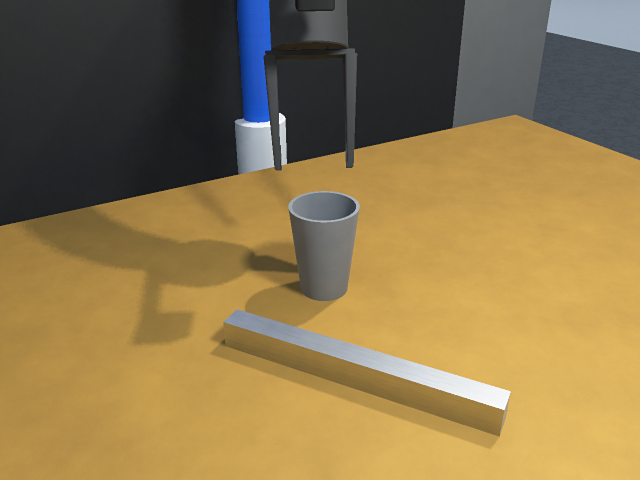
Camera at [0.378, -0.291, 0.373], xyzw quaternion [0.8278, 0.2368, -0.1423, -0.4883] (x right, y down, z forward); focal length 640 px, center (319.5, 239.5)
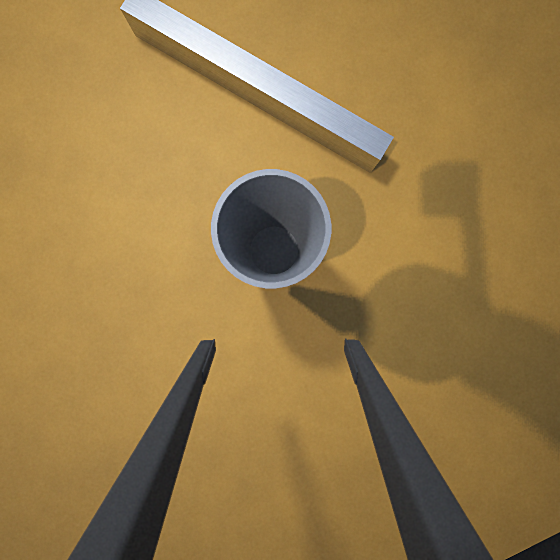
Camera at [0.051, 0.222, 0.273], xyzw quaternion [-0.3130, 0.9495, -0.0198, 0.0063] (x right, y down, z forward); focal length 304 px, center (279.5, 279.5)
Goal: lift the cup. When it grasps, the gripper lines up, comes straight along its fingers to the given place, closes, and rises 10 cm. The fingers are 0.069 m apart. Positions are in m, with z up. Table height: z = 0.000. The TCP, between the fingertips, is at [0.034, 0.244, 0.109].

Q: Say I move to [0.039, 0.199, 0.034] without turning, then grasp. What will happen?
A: A finger hits the cup on the way in.
